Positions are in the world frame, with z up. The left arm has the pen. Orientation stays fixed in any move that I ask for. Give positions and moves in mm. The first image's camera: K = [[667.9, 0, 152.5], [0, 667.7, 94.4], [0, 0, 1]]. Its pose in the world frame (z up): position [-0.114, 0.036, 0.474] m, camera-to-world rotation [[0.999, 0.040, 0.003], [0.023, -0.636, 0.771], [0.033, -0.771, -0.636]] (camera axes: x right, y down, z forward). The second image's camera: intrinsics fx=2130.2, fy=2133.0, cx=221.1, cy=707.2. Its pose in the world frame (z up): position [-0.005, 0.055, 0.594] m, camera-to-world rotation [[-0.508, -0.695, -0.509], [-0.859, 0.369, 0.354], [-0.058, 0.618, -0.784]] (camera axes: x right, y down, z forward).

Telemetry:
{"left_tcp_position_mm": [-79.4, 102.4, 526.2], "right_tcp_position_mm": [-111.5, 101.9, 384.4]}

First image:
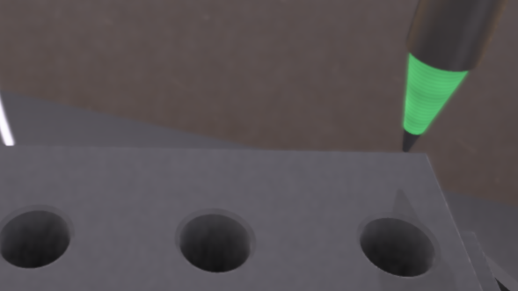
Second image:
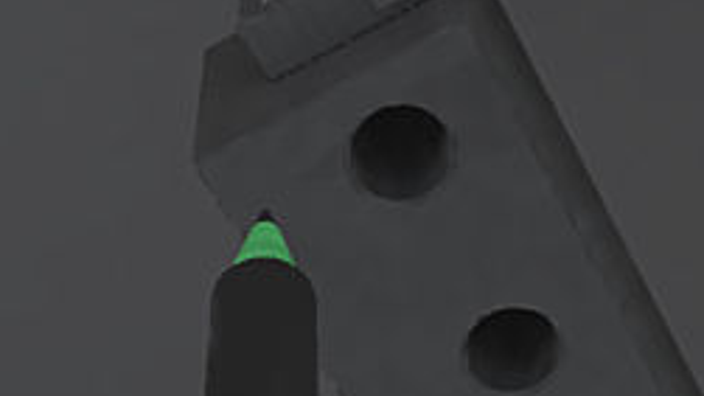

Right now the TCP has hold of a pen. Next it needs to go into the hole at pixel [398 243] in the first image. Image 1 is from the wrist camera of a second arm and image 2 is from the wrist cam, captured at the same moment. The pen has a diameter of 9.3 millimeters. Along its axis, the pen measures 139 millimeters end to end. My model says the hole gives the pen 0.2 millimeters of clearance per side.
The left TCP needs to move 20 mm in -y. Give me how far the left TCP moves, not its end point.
[0.0, -20.0, 0.0]
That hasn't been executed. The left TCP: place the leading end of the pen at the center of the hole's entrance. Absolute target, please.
[-82.4, 89.6, 521.2]
